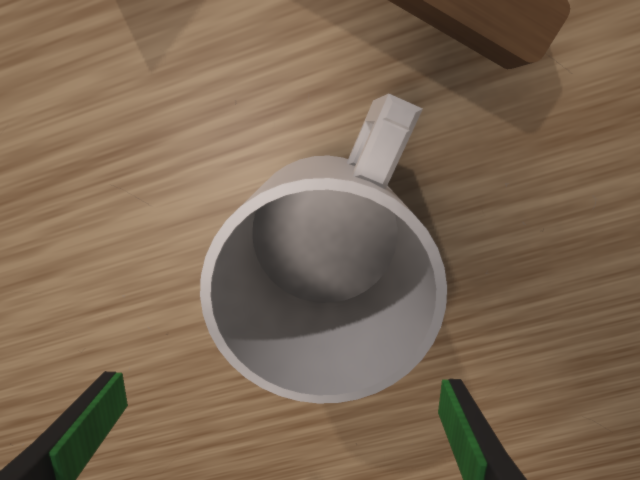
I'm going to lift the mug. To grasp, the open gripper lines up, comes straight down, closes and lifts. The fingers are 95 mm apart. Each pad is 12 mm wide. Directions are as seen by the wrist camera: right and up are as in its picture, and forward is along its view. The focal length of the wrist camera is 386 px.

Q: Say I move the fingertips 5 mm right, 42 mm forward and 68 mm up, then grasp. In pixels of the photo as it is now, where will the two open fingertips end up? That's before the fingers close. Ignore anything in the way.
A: (190, 184) and (420, 187)

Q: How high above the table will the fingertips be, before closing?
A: 36 mm

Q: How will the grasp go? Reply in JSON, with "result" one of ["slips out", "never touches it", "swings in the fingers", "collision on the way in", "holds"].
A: {"result": "holds"}

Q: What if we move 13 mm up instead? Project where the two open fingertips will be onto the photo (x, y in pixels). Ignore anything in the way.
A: (126, 344) and (439, 350)

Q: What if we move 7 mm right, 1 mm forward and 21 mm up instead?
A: (150, 319) and (462, 325)
